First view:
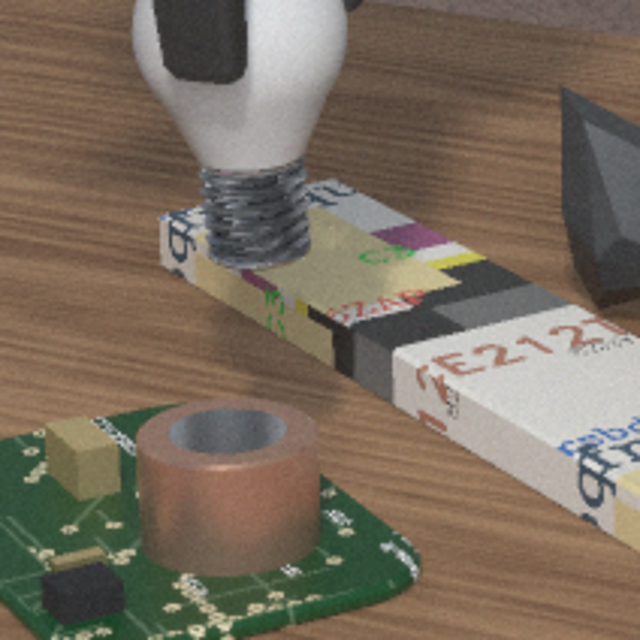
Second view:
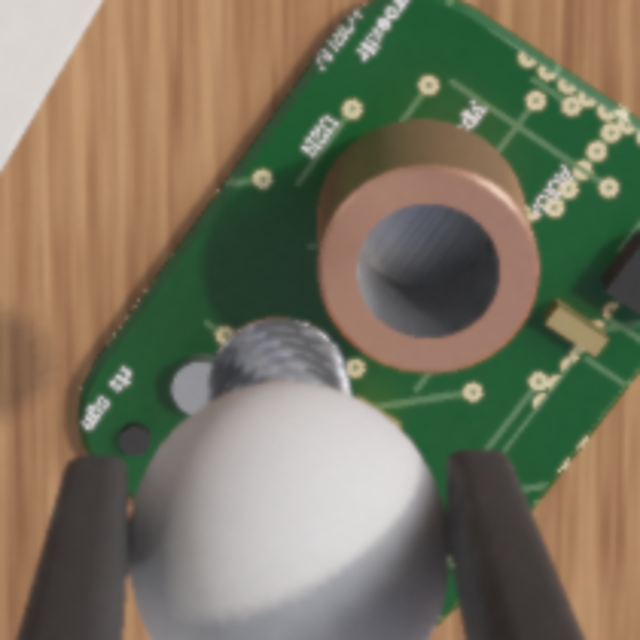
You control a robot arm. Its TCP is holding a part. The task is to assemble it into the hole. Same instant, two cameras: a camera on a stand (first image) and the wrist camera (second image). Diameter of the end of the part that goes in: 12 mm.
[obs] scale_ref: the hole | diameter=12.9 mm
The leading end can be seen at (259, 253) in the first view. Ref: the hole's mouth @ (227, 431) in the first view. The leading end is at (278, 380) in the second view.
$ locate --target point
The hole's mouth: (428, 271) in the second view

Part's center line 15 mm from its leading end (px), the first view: (248, 127)
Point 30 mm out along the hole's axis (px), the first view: (217, 174)
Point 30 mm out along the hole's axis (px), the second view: (450, 422)
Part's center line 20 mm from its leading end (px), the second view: (285, 504)
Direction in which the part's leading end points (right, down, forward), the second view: [0.02, -0.20, 0.98]
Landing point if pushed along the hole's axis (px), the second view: (279, 302)
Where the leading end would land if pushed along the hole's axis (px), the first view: (264, 384)

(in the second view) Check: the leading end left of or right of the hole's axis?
Left

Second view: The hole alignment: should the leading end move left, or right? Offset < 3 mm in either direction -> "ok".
Right

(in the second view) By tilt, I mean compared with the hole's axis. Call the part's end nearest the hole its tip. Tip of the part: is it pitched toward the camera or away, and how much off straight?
Toward, 2.0°

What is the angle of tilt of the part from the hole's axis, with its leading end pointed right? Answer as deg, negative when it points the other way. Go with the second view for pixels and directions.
-1.9

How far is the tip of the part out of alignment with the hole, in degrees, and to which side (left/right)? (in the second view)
1.9 degrees, left

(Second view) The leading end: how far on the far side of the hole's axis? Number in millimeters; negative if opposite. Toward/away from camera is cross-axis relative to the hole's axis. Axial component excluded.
2.3

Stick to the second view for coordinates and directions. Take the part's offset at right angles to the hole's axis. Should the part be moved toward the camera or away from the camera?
toward the camera
